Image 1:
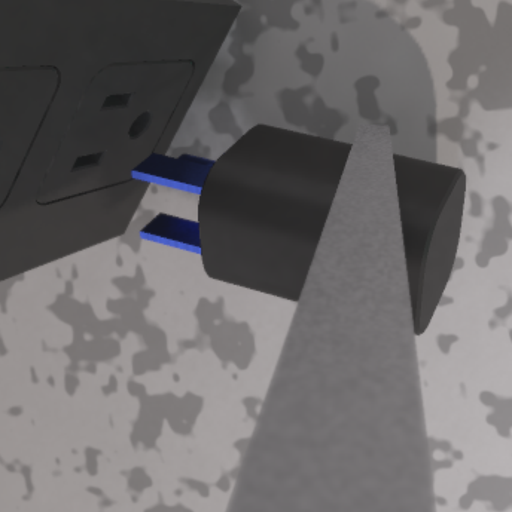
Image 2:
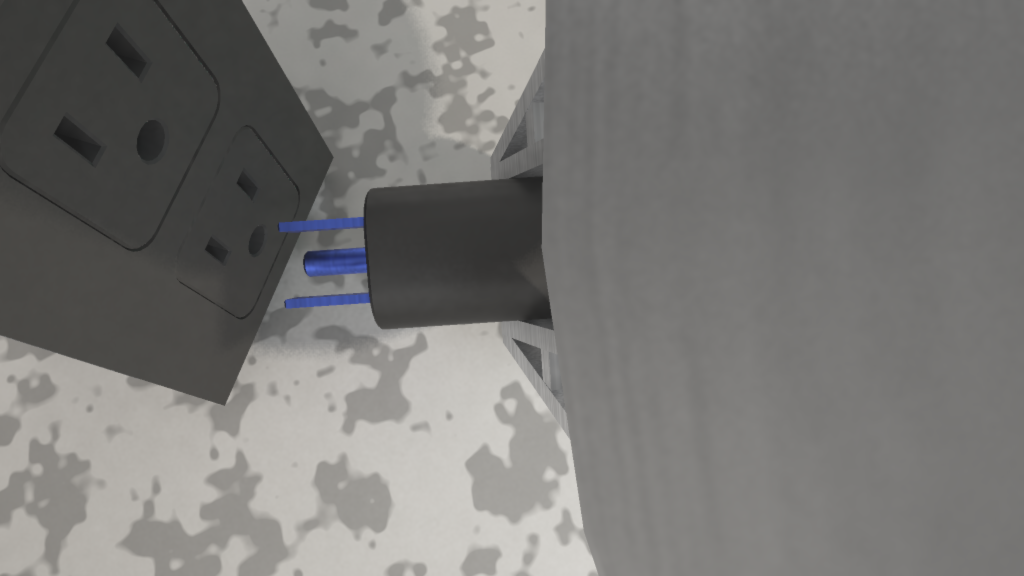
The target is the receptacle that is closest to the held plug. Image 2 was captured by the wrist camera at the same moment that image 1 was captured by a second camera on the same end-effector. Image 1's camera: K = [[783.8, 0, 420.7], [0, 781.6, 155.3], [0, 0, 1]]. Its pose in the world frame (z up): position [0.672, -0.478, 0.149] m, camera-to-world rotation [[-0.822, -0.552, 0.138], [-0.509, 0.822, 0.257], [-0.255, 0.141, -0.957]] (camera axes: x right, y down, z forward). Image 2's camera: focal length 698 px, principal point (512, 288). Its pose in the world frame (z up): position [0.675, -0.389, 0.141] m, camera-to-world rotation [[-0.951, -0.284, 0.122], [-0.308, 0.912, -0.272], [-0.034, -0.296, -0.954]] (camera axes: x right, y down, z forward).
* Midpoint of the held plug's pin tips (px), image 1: (161, 180)
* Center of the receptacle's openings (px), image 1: (121, 128)
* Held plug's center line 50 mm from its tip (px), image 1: (425, 246)
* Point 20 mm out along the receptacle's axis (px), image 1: (207, 189)
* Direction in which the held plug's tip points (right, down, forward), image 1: [-0.95, -0.21, 0.22]
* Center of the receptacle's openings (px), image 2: (245, 228)
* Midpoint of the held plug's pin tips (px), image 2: (296, 264)
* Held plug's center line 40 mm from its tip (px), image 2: (522, 249)
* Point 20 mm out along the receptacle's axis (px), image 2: (348, 259)
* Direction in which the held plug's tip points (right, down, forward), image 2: [-1.00, 0.07, 0.01]
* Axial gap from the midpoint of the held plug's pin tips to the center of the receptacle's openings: 11.6 mm
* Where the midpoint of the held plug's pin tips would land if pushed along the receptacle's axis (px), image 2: (236, 246)
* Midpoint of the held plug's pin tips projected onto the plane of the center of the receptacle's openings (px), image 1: (112, 145)

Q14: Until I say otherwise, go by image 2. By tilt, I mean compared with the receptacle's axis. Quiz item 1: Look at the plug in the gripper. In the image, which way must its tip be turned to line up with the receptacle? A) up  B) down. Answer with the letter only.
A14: A

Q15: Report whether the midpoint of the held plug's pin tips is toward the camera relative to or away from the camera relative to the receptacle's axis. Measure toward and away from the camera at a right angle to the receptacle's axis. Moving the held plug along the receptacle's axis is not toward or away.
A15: Toward

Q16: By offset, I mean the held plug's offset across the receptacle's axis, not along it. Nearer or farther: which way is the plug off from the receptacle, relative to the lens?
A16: Nearer

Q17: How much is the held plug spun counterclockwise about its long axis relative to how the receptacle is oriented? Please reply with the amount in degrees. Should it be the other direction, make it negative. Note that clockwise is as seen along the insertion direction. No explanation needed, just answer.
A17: 20

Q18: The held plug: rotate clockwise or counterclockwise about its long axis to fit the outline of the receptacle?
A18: Clockwise

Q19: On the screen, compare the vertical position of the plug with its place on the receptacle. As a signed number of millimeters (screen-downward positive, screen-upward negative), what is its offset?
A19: +3.5 mm
